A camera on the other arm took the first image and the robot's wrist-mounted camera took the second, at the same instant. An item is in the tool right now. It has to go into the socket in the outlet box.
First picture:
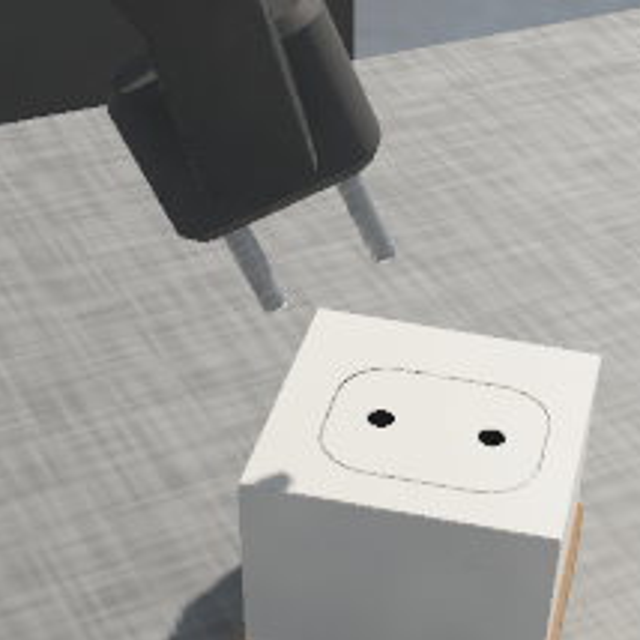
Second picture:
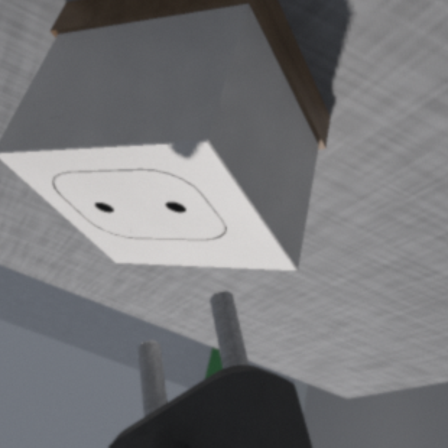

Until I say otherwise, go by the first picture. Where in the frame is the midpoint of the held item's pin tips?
(331, 282)
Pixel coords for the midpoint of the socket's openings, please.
(436, 428)
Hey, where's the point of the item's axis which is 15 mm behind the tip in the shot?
(287, 197)
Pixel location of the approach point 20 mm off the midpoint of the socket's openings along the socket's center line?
(443, 325)
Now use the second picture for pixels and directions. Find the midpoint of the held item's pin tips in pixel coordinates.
(183, 321)
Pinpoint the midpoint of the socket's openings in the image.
(139, 207)
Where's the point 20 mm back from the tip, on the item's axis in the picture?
(201, 432)
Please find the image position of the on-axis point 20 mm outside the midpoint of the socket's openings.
(108, 293)
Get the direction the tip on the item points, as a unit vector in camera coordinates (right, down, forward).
[-0.20, -0.65, 0.74]
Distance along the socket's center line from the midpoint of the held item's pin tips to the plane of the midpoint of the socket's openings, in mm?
23.8 mm
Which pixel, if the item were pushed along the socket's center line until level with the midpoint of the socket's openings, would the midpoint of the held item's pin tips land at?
(214, 209)
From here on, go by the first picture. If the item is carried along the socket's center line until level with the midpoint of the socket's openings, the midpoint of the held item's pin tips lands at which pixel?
(330, 406)
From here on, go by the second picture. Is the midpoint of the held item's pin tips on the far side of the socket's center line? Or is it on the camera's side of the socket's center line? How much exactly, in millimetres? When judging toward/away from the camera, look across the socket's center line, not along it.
camera's side, 9.8 mm
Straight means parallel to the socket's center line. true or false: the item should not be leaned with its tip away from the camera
true
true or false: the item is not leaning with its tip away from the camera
false
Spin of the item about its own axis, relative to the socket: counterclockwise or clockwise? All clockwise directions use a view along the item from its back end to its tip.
counterclockwise
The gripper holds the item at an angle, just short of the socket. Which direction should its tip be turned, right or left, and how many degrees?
Right, 21 degrees
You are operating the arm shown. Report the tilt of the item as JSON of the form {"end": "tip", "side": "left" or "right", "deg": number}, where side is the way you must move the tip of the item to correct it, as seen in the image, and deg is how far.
{"end": "tip", "side": "right", "deg": 21}
